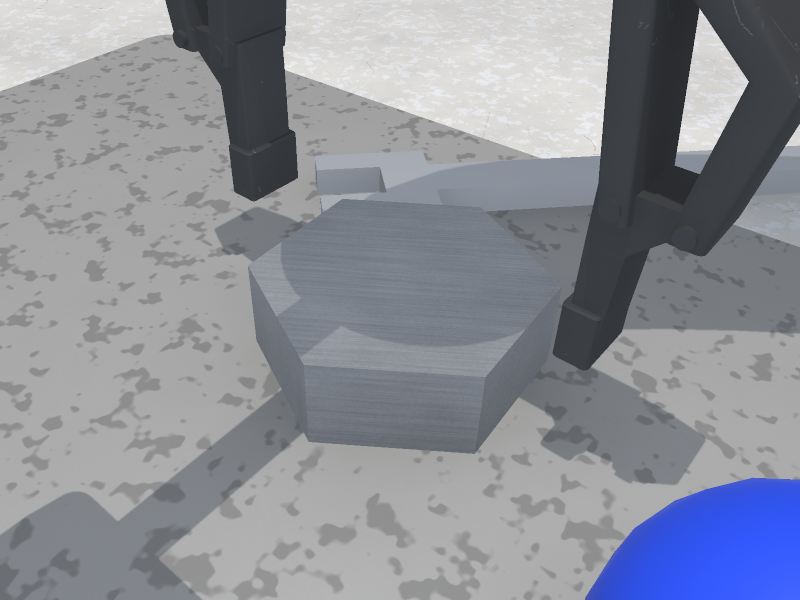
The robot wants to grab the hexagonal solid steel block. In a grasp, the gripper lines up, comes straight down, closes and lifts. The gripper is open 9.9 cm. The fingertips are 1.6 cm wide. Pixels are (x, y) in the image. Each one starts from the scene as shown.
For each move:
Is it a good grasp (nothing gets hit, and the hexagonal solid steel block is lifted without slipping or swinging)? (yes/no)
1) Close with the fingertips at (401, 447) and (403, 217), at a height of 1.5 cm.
yes
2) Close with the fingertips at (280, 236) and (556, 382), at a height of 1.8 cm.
yes
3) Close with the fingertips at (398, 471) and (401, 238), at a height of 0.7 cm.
yes
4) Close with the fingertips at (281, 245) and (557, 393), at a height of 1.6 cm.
yes
